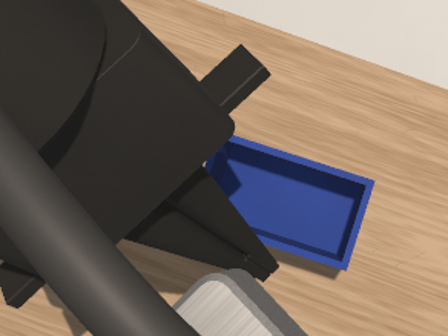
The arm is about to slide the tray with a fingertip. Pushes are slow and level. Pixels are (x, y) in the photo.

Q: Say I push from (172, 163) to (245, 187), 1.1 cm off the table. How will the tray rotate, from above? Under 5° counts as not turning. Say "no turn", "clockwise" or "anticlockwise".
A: no turn
